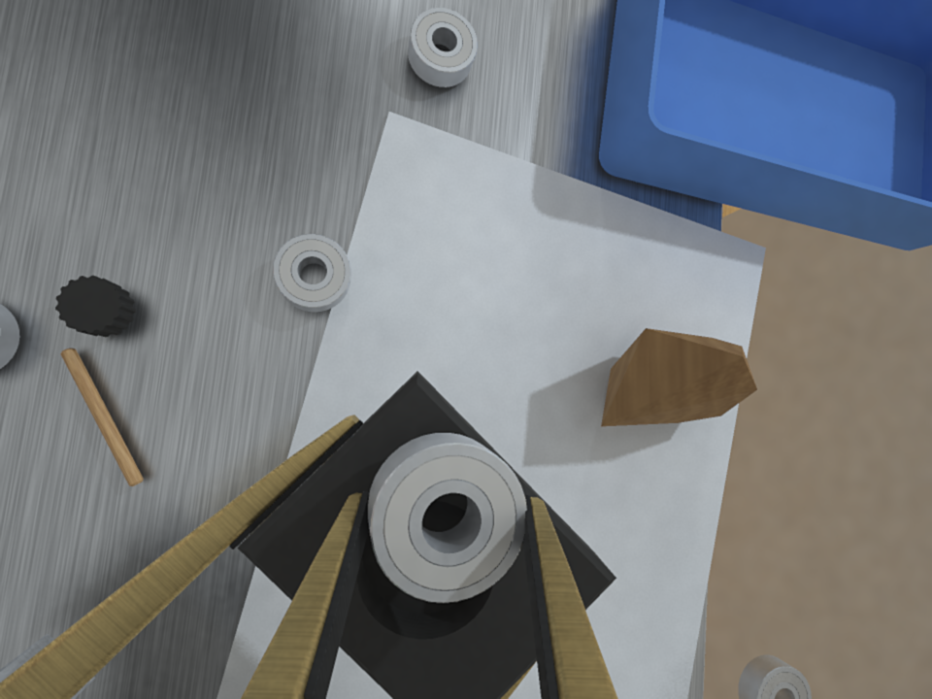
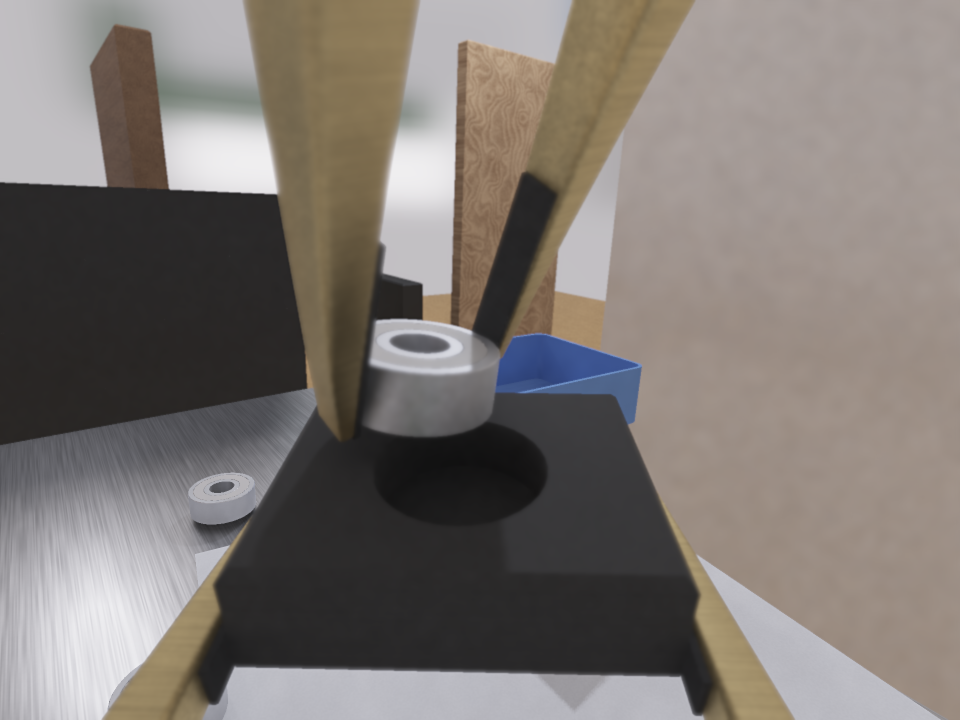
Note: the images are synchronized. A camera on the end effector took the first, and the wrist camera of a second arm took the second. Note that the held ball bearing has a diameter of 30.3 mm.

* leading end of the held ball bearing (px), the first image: (440, 504)
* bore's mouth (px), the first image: (426, 569)
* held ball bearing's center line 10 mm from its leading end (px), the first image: (450, 520)
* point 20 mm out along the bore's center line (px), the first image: (428, 615)
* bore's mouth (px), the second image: (460, 465)
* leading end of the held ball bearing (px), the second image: (415, 398)
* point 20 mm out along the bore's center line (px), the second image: (459, 362)
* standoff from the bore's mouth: 5.9 mm
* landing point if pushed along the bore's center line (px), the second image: (416, 424)
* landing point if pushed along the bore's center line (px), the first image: (439, 496)
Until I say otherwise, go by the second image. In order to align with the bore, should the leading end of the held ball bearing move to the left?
no
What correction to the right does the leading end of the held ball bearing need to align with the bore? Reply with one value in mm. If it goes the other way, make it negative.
8.0
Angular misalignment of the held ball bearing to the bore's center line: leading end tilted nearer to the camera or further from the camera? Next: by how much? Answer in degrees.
nearer, 5 degrees
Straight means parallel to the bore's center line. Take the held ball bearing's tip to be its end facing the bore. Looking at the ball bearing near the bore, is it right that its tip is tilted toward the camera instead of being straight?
Yes
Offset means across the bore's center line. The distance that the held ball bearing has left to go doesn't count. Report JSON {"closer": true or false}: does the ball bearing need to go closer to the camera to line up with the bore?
{"closer": true}
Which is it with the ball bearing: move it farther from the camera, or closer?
Move it closer to the camera, 14.1 mm.
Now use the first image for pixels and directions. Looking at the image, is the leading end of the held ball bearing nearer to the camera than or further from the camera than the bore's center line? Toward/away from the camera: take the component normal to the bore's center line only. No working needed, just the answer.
nearer
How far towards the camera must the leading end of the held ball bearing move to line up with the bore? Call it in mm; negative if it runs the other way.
-15.7
